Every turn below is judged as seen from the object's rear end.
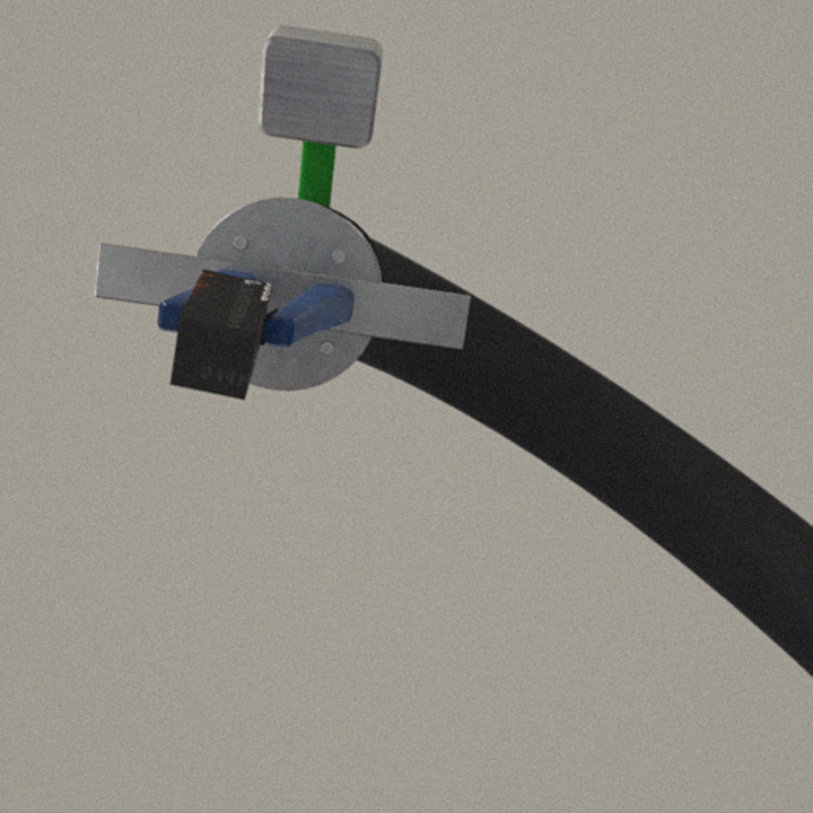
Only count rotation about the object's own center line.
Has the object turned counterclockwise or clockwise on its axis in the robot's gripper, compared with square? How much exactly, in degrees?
6 degrees counterclockwise
